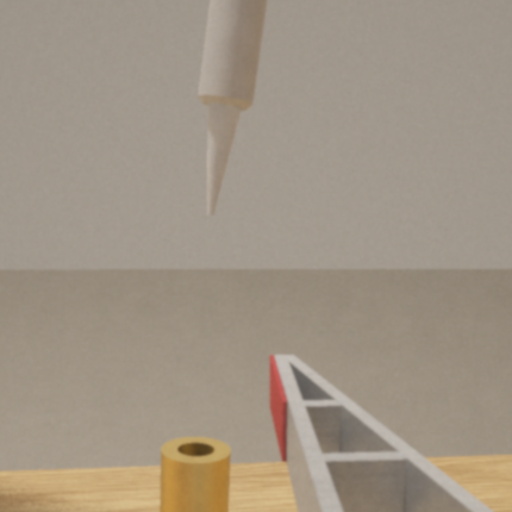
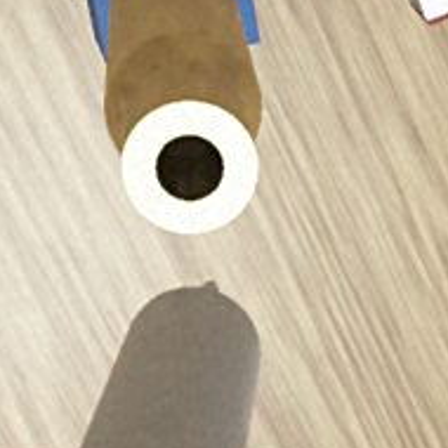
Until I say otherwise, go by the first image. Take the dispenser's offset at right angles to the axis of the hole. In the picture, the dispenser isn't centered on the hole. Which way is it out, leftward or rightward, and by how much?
Rightward, 1.3 mm
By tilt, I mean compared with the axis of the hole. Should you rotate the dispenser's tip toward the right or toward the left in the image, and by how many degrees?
Toward the right, 5.9°
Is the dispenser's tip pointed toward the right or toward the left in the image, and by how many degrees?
Toward the left, 5.9°
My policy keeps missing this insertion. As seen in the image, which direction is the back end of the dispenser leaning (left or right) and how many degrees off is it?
Right, 5.9 degrees
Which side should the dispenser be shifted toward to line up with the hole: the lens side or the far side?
the far side
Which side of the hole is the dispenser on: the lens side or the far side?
the lens side
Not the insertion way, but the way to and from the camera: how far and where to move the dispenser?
1.1 mm farther from the camera
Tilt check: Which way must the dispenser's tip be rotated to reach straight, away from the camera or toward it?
The tip must be rotated 3.9° away from the camera.
